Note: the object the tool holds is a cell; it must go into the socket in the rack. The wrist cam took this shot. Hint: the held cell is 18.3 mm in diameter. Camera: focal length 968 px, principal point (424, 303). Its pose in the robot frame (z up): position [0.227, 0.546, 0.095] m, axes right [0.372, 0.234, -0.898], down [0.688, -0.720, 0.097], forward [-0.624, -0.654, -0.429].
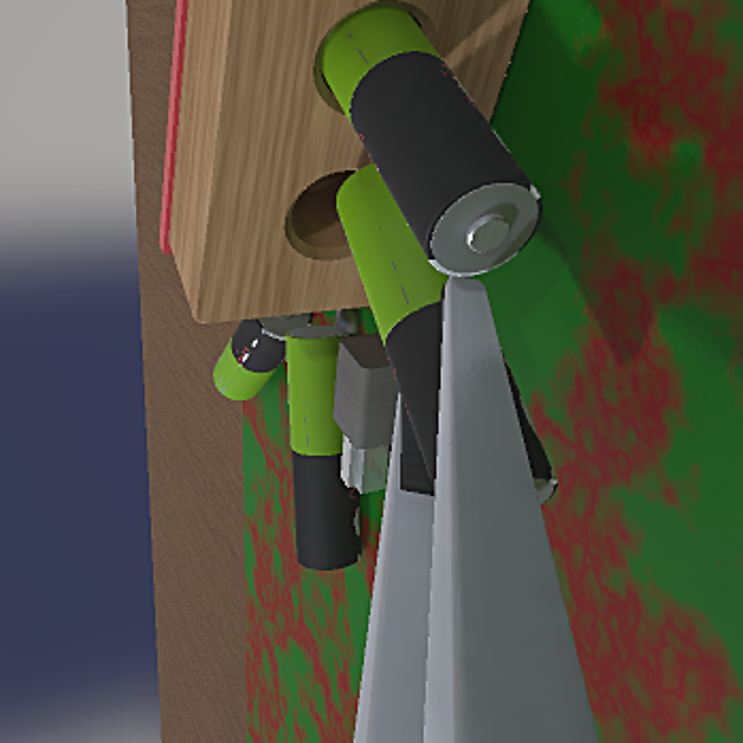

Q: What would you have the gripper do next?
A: Tilt the cell's rear end 6° right and 8° toward the camera, pivoting on its tip. Shift the cell 9.1 mm left and 4.5 mm away from the camera. Then push it straight in.
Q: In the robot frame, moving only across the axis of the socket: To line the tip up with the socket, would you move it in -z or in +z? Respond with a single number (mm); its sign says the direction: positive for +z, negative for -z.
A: 5.3
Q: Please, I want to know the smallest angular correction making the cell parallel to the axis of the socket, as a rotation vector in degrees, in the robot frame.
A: [0, 1, 10]
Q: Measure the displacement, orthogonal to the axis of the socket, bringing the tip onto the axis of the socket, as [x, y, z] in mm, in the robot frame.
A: [0.0, -8.7, 5.3]
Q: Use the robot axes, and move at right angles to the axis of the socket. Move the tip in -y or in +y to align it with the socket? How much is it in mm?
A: -y, 8.7 mm
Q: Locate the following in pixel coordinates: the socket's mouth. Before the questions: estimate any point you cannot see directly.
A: (341, 216)
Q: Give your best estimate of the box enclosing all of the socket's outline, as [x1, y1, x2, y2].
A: [293, 176, 388, 253]
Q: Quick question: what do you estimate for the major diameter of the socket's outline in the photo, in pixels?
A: 99 px
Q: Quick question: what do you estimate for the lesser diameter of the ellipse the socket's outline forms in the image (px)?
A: 71 px
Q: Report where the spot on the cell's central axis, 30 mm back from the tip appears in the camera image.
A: (432, 321)
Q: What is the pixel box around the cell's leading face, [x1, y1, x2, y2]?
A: [335, 157, 428, 223]
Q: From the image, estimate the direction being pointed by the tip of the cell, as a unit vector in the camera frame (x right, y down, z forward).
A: [-0.31, -0.80, 0.51]
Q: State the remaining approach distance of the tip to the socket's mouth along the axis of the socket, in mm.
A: 3.7 mm
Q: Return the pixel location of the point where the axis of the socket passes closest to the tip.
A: (347, 228)
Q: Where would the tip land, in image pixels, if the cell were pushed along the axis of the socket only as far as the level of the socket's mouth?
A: (375, 179)
